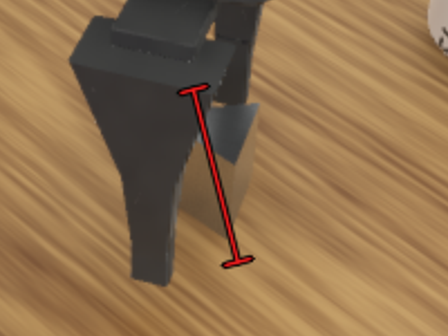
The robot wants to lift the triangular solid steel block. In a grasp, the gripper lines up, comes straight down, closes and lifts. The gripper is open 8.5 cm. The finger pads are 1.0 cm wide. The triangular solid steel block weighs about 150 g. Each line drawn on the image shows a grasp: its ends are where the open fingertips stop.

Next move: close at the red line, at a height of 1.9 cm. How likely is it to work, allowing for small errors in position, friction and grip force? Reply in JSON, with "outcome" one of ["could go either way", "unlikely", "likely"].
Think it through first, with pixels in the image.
Open fingertips: [193, 89] and [237, 262]
Way in: clear.
The fingers overlap it by 1.6 cm from their tips.
Width at the pads: 2.9 cm
Once gripped, the pads press on it head-on.
Weight: about 150 g
Center of mass: [212, 164], 0.5 cm horizontally from the middle of where it's gripped
The pads can hold that.
Answer: {"outcome": "likely"}
